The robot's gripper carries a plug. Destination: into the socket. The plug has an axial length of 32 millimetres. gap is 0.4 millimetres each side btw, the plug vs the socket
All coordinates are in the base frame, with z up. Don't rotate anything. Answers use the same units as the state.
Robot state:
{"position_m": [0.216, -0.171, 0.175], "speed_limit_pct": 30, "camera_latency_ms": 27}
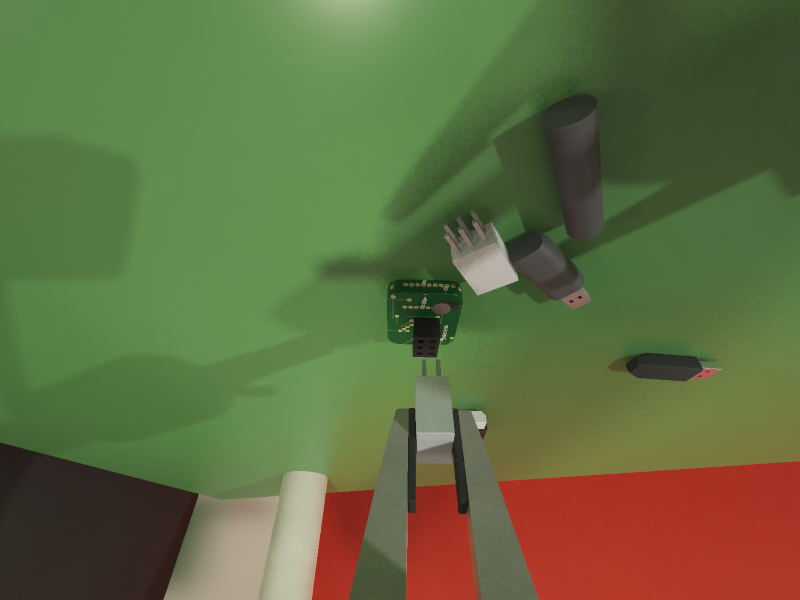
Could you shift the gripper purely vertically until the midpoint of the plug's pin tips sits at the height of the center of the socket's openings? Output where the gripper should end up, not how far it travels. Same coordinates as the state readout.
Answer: [0.216, -0.171, 0.156]
